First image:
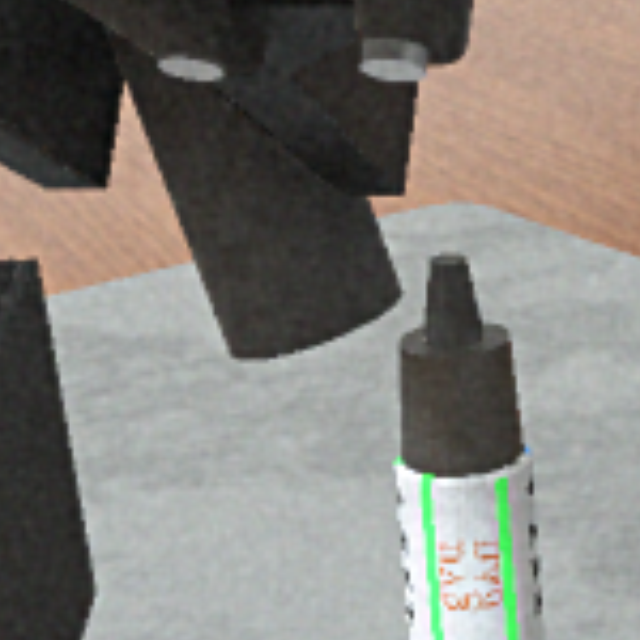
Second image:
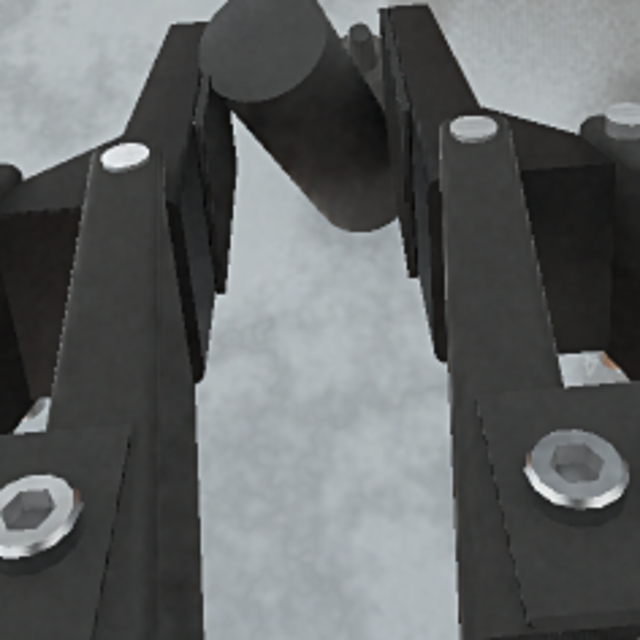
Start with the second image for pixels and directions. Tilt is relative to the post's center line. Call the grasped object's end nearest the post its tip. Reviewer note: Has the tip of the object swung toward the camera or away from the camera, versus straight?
The tip has swung 2° away from the camera.

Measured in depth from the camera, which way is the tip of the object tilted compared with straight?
Away from the camera

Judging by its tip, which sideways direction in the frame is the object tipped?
Right

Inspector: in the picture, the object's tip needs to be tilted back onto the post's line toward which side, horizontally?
Left

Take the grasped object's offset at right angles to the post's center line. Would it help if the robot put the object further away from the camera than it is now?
Yes

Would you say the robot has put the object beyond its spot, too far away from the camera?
No

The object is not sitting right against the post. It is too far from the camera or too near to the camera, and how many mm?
Too near to the camera, by 29.7 mm.
